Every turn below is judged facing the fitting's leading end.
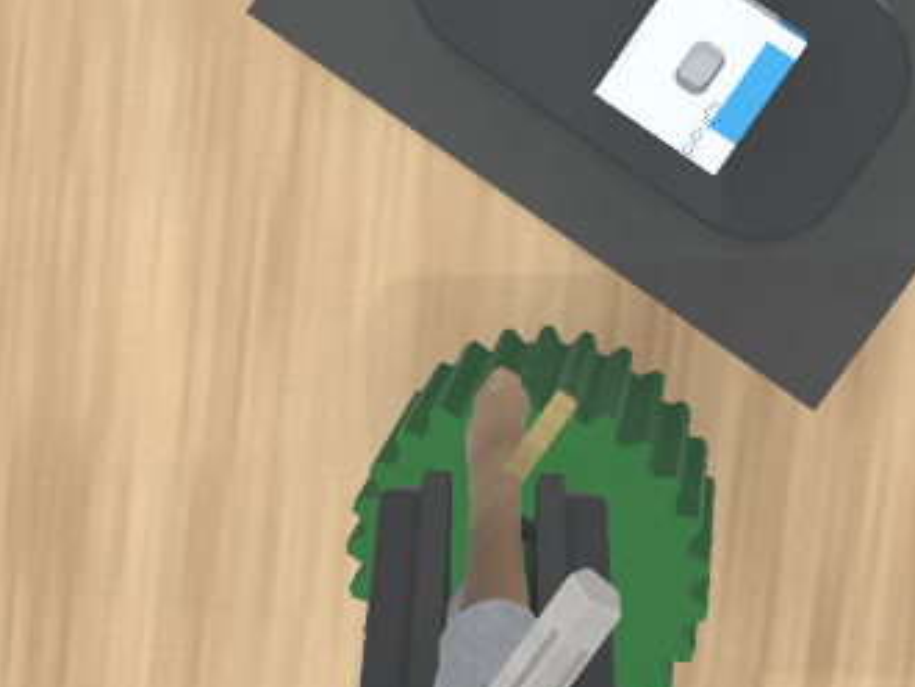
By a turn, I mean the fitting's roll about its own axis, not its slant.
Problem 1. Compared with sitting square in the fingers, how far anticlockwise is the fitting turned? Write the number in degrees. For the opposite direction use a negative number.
+31
